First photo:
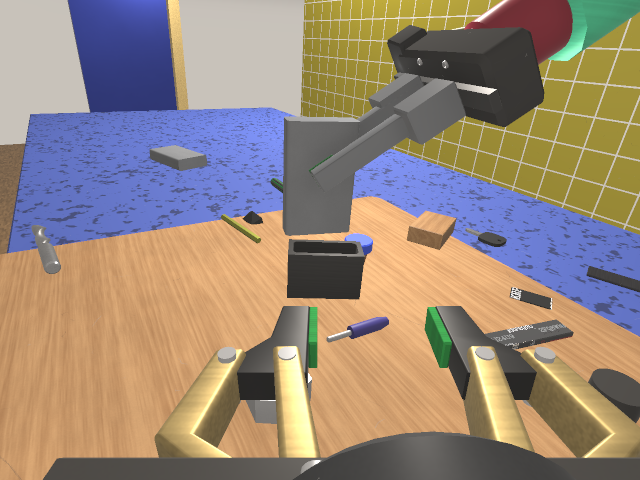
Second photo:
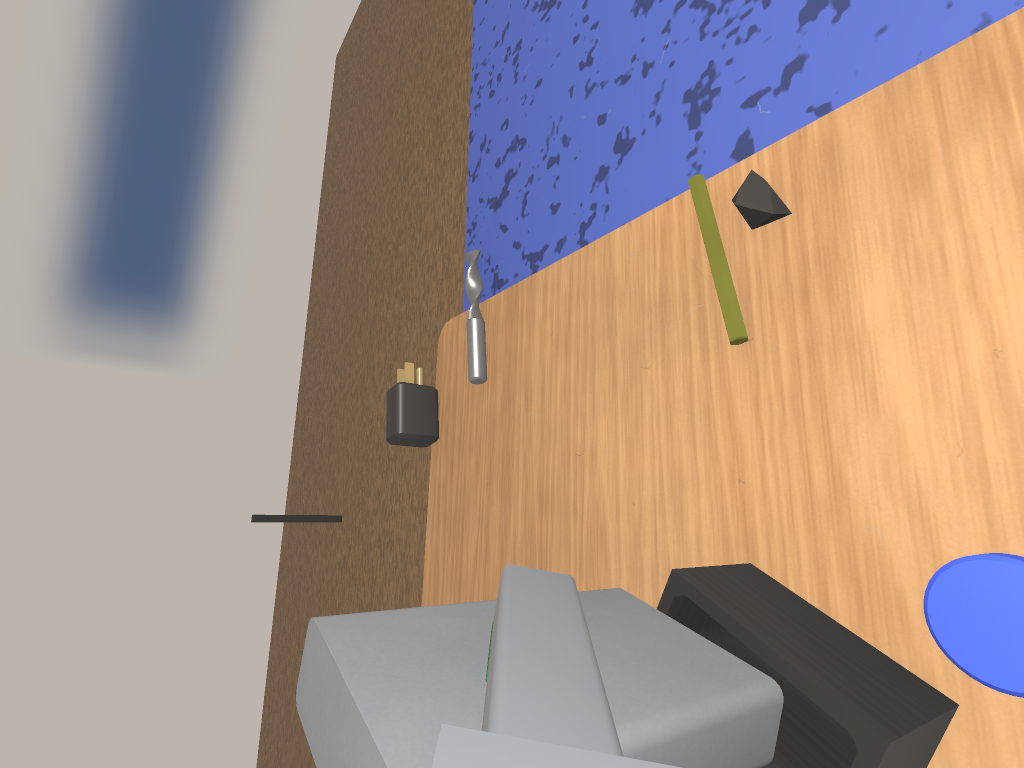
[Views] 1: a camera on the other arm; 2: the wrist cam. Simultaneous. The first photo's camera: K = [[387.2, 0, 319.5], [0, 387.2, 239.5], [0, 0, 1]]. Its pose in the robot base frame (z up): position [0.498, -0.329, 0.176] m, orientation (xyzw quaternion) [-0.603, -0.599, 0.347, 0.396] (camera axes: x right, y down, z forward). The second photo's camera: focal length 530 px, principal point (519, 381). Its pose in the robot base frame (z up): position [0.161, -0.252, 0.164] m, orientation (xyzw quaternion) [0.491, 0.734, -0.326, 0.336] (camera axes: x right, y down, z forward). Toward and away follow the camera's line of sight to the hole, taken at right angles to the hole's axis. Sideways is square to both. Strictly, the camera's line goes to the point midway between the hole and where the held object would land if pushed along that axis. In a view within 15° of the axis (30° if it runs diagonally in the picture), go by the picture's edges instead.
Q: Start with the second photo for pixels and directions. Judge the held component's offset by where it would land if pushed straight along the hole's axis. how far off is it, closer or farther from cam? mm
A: farther, 3.6 mm
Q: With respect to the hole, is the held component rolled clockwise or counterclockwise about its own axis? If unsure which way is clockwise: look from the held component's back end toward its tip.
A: counterclockwise
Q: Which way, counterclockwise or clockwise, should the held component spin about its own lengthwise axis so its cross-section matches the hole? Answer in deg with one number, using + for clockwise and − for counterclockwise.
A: 12
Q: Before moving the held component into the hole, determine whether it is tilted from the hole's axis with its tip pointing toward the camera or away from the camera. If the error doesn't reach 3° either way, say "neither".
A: neither
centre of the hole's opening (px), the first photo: (325, 247)
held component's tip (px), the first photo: (315, 229)
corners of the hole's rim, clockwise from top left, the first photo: (293, 241), (356, 243), (359, 254), (292, 252)
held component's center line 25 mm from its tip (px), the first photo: (317, 197)
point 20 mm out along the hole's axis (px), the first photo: (327, 223)
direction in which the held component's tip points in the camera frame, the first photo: [-0.06, 0.89, 0.45]
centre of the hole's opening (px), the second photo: (741, 685)
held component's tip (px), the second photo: (679, 662)
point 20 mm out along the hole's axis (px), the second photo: (688, 701)
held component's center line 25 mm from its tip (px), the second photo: (602, 680)
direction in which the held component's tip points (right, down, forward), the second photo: [0.81, 0.15, 0.56]
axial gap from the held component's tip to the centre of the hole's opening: 14.5 mm
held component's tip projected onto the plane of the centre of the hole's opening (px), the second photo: (716, 654)
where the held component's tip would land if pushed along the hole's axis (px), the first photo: (314, 246)
